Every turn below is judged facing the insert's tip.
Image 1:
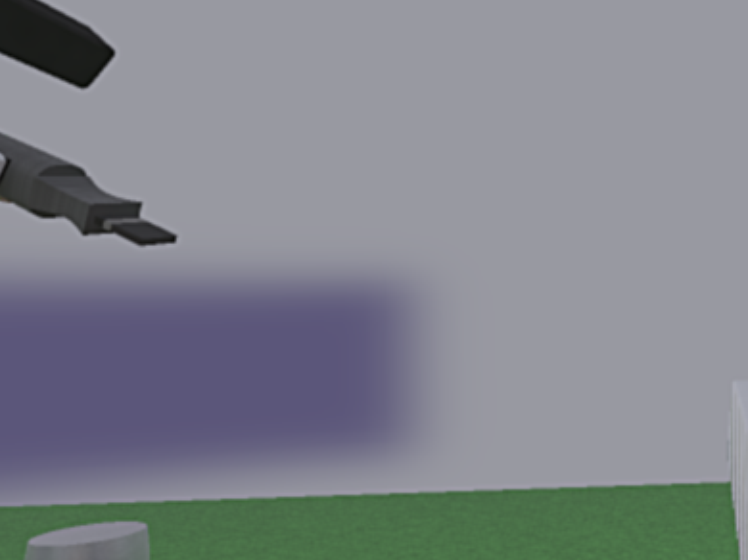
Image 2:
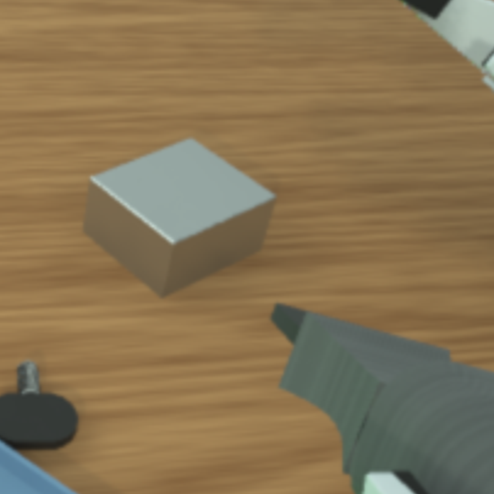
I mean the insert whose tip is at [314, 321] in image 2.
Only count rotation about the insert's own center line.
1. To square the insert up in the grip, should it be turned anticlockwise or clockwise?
Clockwise
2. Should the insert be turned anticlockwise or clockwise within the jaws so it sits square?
Clockwise
